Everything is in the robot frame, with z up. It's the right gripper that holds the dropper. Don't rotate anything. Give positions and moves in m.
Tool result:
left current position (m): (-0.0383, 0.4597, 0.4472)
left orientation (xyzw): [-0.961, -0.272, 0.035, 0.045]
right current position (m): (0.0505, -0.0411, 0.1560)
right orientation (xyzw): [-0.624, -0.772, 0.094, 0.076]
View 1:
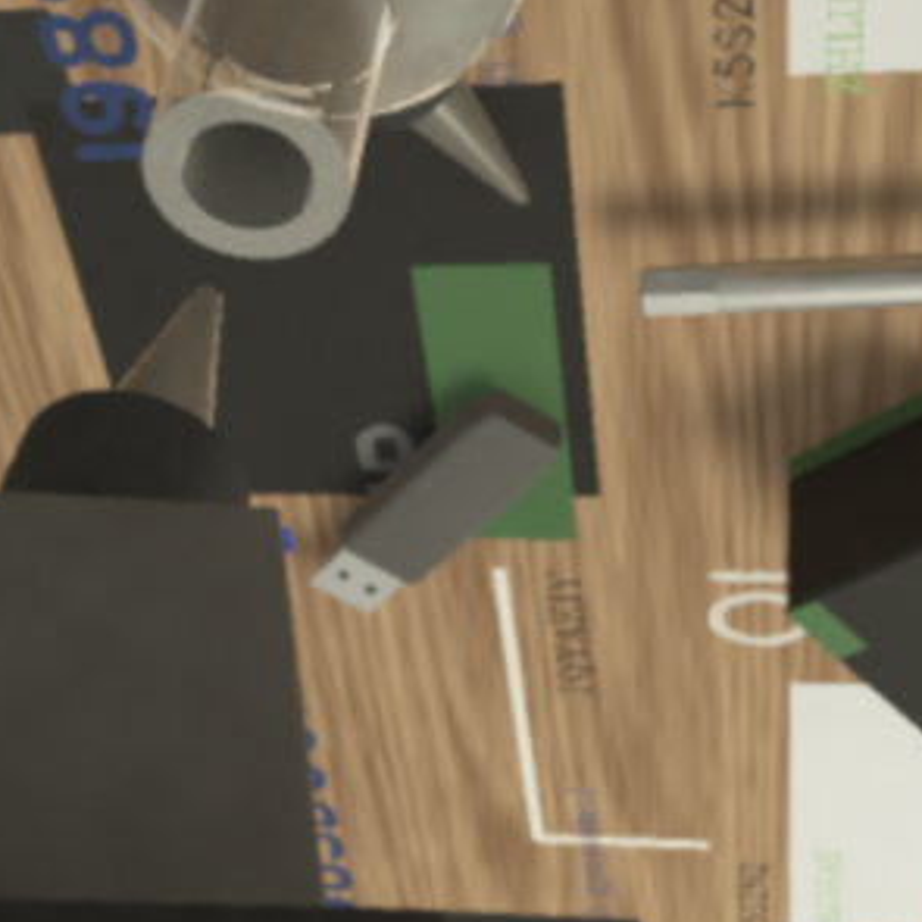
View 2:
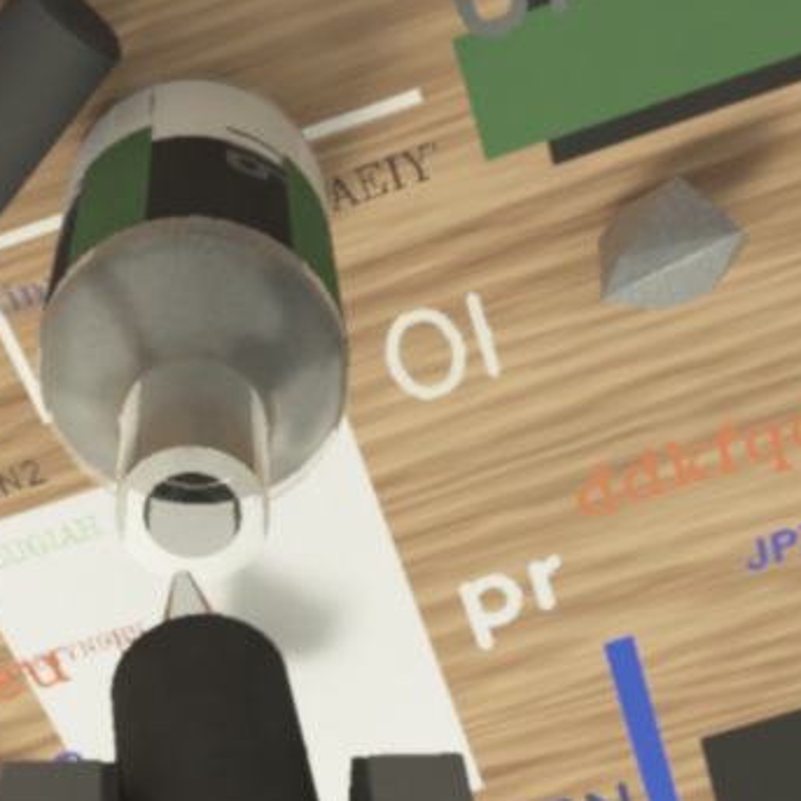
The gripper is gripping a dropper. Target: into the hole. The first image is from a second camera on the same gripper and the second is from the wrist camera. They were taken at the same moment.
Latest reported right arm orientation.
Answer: [-0.624, -0.772, 0.094, 0.076]
